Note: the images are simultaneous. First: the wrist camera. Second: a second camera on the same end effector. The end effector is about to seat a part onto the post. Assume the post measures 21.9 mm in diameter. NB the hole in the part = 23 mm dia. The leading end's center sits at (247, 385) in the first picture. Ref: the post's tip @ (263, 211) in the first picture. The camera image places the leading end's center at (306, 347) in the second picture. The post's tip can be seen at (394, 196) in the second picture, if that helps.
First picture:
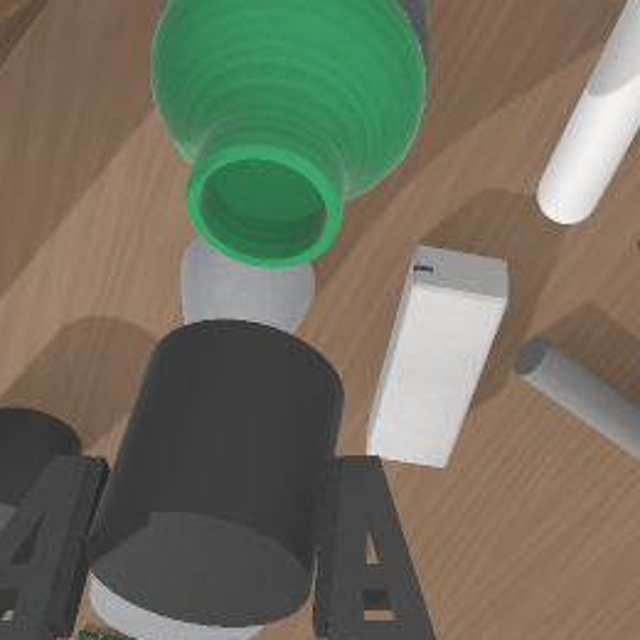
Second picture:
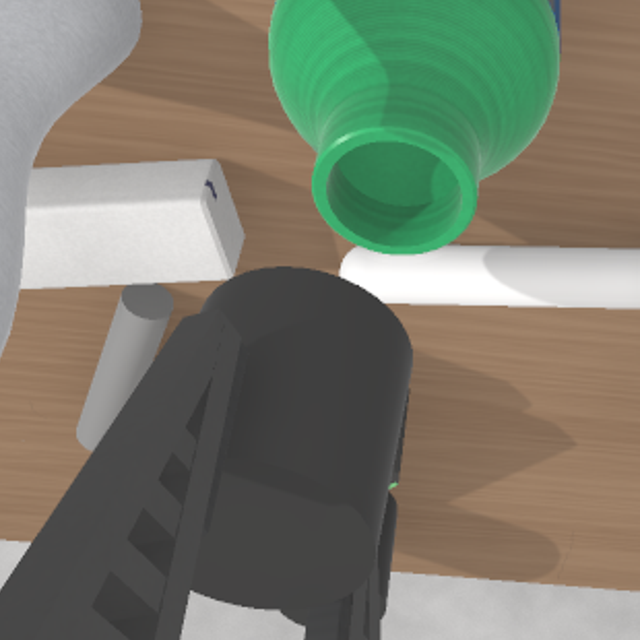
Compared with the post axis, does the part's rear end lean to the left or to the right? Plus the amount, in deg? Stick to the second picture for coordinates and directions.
3 degrees left

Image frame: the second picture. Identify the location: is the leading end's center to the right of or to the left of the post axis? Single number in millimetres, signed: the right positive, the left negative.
-7.4

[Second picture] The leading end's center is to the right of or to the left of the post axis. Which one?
left

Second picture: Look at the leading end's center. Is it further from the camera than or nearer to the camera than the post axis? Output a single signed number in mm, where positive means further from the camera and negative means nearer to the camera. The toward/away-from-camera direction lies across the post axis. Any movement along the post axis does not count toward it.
4.6

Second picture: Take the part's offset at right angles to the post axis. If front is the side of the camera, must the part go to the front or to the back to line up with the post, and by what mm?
To the front, 4.6 mm.
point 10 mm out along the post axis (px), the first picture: (253, 259)
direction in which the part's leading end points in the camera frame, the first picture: [0.08, -0.77, 0.64]
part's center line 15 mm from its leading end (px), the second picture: (278, 442)
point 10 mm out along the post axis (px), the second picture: (386, 247)
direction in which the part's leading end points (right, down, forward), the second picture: [0.06, -0.70, 0.71]
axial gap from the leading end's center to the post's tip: 24.9 mm
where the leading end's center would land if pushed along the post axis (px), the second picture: (334, 211)
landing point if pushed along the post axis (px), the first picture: (271, 258)

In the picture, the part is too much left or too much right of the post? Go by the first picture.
Too much right

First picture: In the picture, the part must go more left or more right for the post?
More left
